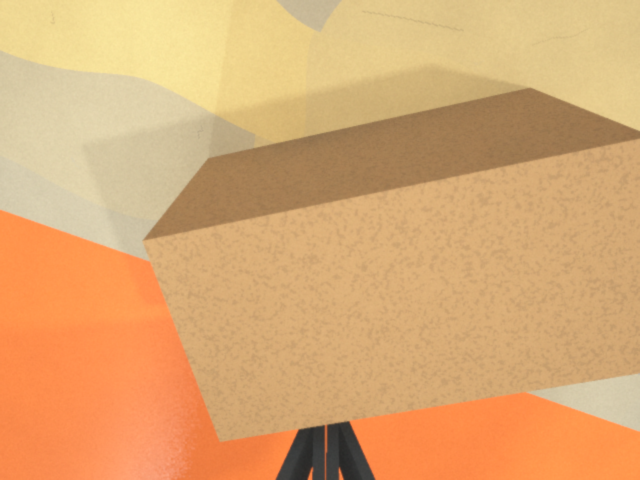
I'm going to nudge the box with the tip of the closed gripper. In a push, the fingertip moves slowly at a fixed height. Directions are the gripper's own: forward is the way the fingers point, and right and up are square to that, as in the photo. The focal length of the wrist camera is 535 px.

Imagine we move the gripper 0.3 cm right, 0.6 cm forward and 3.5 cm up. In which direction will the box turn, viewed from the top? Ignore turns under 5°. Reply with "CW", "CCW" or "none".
CW

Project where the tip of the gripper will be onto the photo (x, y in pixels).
(339, 298)

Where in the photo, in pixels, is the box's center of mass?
(390, 247)

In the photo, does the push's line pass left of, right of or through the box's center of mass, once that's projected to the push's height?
Left of it

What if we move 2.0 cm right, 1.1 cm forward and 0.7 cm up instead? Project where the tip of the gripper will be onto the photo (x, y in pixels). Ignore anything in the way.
(408, 374)
